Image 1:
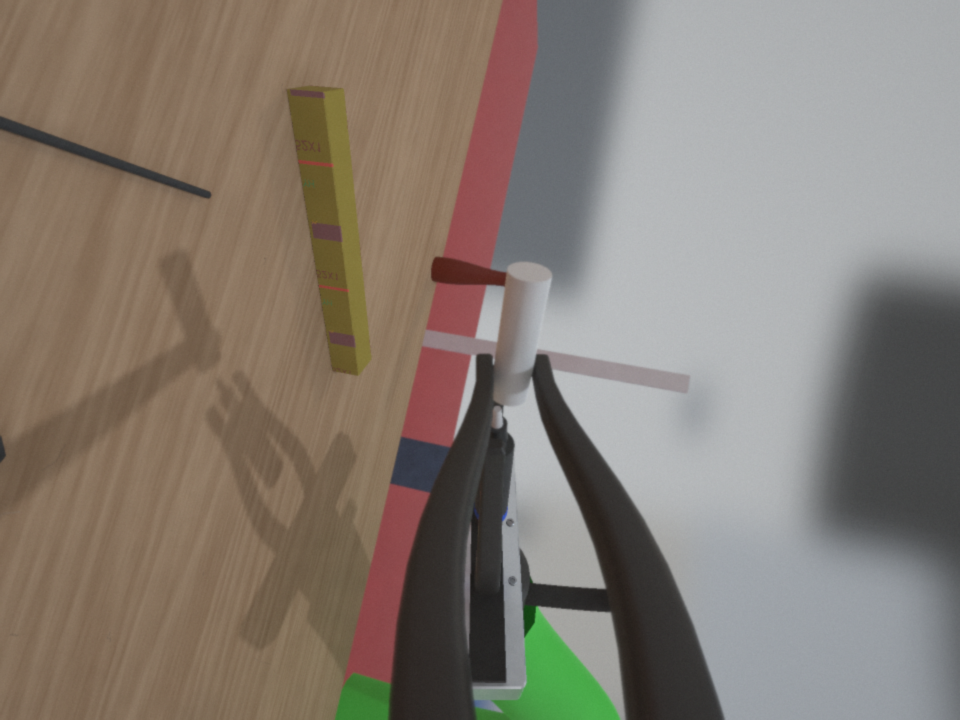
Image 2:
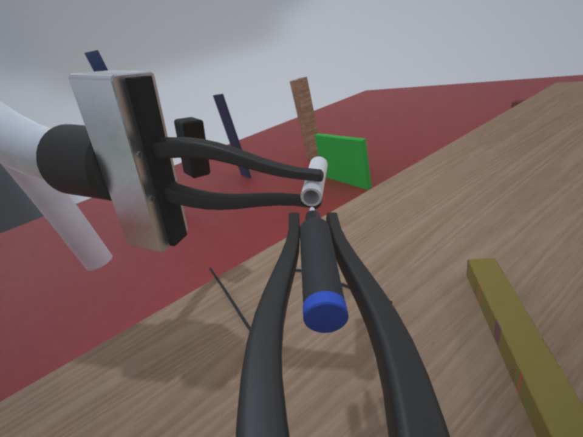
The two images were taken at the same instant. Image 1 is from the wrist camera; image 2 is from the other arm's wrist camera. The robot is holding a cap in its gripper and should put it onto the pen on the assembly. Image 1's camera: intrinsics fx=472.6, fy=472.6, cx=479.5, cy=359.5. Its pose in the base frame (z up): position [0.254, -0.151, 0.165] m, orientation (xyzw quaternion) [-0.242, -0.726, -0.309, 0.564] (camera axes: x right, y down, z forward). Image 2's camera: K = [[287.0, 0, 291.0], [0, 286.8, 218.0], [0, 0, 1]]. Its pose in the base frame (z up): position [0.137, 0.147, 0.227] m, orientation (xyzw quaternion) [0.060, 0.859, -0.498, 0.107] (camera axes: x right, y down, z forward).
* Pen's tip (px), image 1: (497, 408)
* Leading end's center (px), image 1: (508, 394)
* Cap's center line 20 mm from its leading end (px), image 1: (516, 349)
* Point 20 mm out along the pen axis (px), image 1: (499, 373)
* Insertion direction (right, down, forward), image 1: [-0.01, 0.69, 0.72]
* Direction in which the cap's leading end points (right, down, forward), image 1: [-0.10, 0.80, 0.59]
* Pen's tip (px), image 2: (311, 209)
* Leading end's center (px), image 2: (311, 197)
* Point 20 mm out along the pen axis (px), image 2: (310, 194)
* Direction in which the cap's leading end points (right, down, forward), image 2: [-0.17, 0.57, -0.80]
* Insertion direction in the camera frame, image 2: [0.00, 0.51, -0.86]
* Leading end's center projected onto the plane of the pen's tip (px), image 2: (312, 203)
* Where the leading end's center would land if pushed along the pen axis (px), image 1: (507, 409)

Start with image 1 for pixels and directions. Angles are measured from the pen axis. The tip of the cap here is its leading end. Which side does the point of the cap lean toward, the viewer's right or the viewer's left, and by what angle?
The viewer's left, 4°

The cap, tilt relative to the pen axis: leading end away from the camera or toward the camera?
Toward

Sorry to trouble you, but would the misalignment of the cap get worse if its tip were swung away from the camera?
No

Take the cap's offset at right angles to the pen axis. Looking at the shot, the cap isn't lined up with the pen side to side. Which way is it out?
Right

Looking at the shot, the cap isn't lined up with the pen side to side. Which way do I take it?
Left
